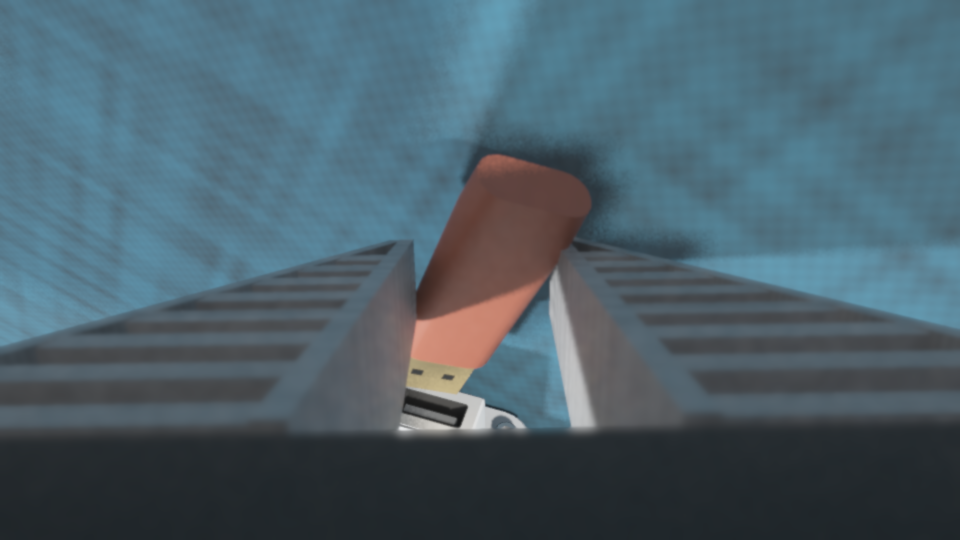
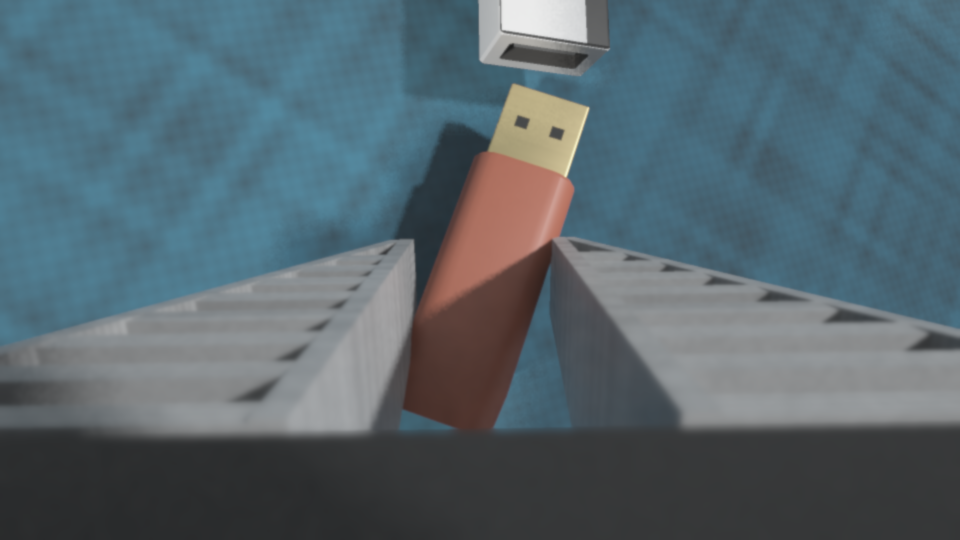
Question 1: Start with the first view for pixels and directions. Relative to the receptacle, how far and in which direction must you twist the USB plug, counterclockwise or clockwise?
Twist it 18° clockwise.
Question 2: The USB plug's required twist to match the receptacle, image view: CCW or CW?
CW
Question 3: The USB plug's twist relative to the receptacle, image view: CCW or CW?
CCW
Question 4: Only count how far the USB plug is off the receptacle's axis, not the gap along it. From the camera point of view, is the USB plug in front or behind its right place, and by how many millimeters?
Behind, 2 mm
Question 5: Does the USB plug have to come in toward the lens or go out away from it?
in
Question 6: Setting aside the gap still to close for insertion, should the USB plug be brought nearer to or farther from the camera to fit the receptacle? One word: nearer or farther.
nearer
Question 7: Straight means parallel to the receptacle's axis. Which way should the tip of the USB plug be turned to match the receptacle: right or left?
Right
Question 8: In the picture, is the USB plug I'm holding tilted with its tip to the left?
Yes
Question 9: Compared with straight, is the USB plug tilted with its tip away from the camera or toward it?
It's tilted with its tip away from the camera.
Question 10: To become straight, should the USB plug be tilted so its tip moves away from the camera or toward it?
It should be tilted so its tip moves toward the camera.
